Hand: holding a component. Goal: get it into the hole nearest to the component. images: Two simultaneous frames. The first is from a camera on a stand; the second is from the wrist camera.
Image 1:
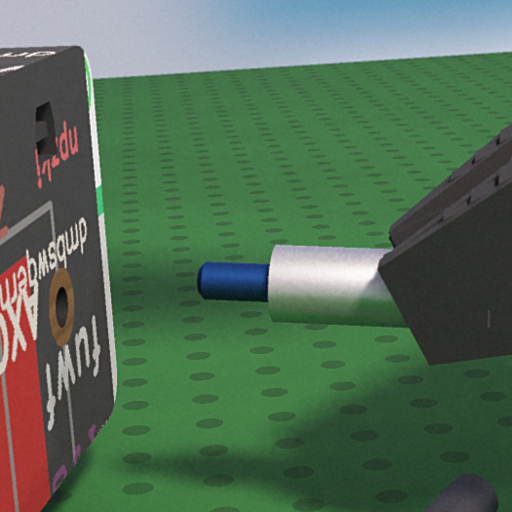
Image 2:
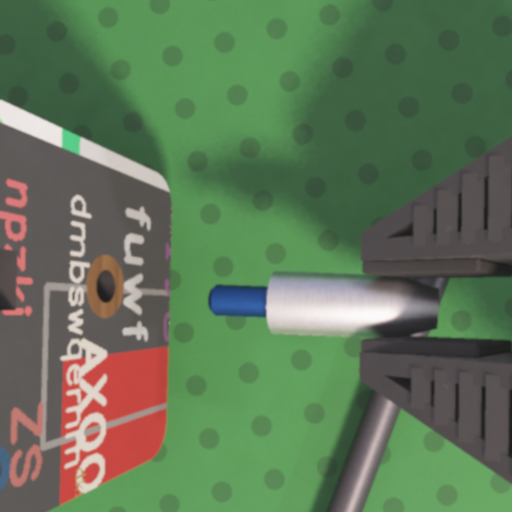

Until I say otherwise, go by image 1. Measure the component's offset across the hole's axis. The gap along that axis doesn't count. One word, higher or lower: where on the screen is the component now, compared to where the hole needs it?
higher
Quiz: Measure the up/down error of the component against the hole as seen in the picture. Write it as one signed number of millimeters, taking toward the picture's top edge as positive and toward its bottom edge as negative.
+3.7 mm
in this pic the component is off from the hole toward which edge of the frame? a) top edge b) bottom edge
a
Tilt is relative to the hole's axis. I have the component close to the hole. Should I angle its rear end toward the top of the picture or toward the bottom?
Top
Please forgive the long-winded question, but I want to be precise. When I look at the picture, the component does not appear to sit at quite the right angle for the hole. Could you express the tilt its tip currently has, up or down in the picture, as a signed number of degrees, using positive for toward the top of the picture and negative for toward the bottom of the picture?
+3°
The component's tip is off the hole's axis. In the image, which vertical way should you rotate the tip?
Down
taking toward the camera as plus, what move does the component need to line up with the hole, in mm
-3.2 mm
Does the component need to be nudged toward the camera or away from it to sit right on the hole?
Away from it
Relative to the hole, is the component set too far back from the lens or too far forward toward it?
Too far forward toward the lens, 3.2 mm.
